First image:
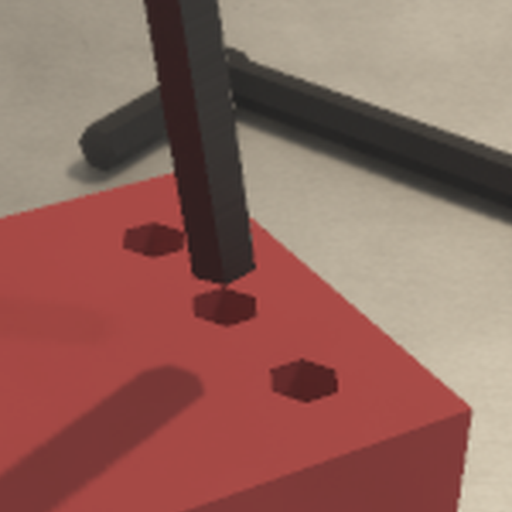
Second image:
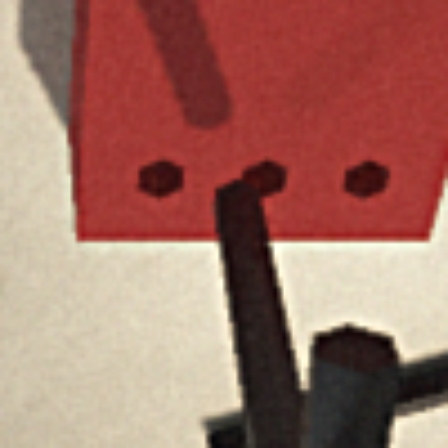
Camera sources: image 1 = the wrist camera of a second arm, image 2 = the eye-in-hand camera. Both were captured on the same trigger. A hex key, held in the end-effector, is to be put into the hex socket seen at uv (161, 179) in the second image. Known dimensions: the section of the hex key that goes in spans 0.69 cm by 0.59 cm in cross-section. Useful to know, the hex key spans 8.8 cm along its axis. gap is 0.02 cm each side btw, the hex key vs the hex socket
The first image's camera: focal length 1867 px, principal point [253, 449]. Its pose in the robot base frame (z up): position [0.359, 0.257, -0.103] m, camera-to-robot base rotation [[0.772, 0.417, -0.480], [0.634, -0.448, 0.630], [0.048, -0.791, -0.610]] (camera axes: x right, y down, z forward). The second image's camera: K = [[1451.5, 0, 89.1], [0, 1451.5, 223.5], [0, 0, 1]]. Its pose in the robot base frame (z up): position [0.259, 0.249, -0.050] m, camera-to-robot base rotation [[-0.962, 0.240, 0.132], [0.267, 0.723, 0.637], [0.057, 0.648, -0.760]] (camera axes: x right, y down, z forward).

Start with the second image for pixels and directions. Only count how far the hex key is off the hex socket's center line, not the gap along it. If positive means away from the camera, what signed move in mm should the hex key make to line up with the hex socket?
+2 mm

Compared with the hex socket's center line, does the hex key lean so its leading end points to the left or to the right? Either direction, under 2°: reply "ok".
ok

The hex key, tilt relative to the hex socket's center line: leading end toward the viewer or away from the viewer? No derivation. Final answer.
Away
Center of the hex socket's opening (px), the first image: [304, 380]
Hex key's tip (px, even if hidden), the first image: [223, 264]
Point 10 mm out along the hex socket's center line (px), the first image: [311, 292]
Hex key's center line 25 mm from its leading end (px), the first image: [188, 47]
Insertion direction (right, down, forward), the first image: [-0.05, 0.79, 0.61]
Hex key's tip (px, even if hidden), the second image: [236, 199]
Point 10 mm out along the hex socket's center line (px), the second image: [168, 226]
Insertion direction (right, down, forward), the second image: [-0.06, -0.65, 0.76]
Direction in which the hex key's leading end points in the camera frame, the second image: [0.01, -0.45, 0.89]
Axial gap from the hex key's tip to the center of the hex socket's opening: 9 mm
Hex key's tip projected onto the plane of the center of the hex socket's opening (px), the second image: [227, 156]
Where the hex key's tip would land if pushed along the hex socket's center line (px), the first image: [220, 346]

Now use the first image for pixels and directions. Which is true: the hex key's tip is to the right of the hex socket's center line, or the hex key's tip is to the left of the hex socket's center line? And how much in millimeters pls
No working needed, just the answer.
Left, 8 mm

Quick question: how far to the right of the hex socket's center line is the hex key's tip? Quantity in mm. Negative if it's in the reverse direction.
-8
